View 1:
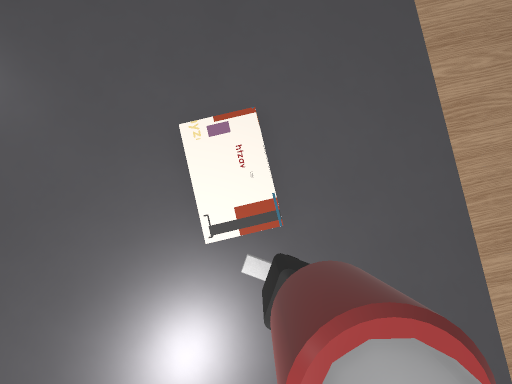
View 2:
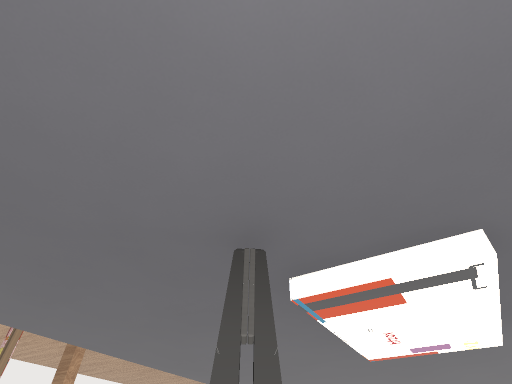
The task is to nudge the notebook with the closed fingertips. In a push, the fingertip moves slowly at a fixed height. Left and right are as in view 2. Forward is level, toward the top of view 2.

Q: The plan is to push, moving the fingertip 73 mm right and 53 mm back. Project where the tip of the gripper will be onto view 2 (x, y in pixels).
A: (386, 305)

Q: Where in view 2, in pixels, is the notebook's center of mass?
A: (408, 316)

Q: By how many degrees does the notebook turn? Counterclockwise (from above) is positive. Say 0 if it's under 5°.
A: 0

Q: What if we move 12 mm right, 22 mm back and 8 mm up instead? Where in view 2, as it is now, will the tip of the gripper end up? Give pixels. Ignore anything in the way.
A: (277, 294)

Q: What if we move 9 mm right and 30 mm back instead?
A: (269, 286)
